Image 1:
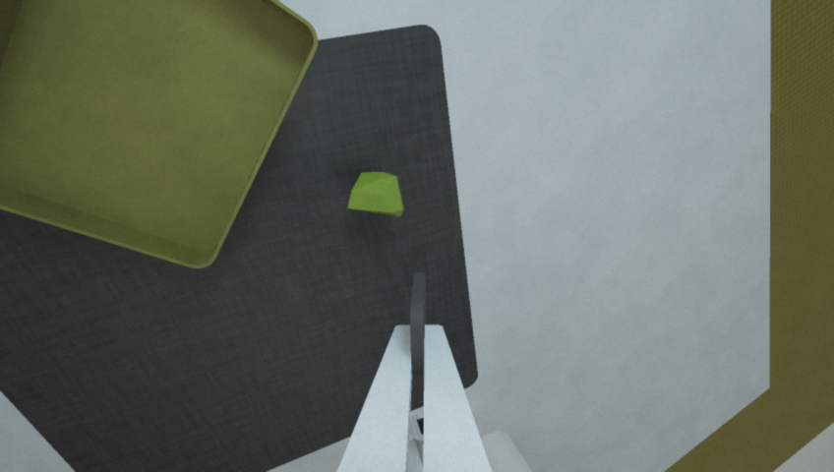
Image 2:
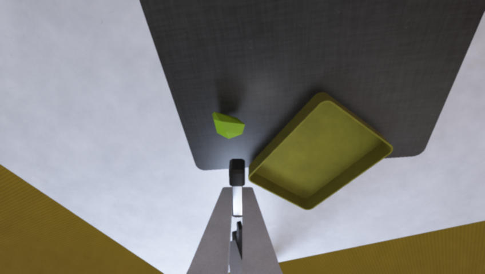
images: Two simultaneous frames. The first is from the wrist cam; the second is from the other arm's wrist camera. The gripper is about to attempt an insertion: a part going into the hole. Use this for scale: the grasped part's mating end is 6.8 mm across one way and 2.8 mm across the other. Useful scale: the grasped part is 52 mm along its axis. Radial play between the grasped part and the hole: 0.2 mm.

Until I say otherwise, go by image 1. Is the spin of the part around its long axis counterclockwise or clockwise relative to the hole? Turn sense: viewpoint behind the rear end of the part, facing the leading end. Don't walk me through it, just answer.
clockwise
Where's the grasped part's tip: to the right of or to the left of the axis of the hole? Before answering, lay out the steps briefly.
Leading end at [420, 399], hole at [422, 426]
Gap along the axis ≈ 14.5 mm
Pushed straight in, it lands at [420, 424]
Its miss has a component of 2.1 px left
Scale that way ≈ 2.46 px/mm
Offset = 2.1 / 2.46 = 0.9 mm
Answer: left
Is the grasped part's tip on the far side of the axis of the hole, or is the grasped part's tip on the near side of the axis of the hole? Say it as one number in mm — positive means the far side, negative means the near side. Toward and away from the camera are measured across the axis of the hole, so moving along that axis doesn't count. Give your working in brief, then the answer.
Image 1: leading end at [420, 399], hole at [422, 426]
Image 2: leading end at [239, 222], hole at [237, 209]
Let g be the gap along the axis, d the offset away from image 1's camera, and s the offset to the right in image 1
s ≈ -0.9 mm
In image 1 it looks 9.1 mm out along the axis: 0.6 g + 0.8 d = 9.1
In image 2 it looks 8.6 mm out along the axis: 0.63 g - 0.75 d + 0.19 s = 8.6
Solving: g = 14.5 mm, d = 0.5 mm
Answer: 0.5
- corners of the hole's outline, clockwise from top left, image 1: [416, 419], [423, 417], [429, 432], [421, 434]
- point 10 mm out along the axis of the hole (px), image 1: [422, 409]
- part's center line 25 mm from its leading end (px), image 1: [419, 351]
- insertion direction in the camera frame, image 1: [0.02, 0.90, 0.44]
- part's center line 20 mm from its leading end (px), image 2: [239, 239]
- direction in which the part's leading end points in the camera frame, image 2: [0.00, -0.85, -0.53]
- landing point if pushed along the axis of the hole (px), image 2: [238, 208]
